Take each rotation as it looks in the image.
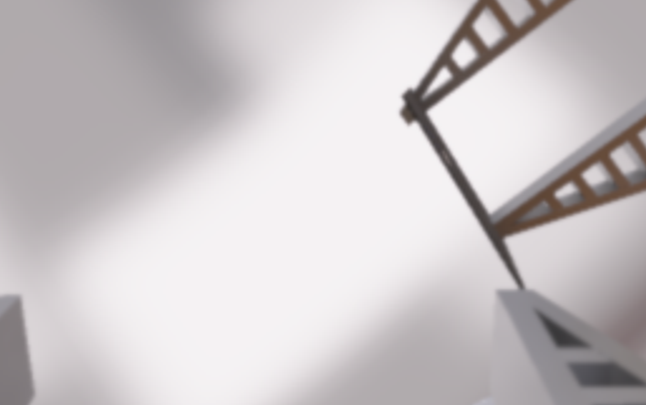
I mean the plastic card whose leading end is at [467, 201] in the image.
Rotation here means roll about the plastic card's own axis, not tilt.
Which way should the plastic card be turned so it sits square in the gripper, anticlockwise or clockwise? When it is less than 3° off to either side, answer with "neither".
anticlockwise
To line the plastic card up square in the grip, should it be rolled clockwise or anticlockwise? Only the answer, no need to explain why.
anticlockwise
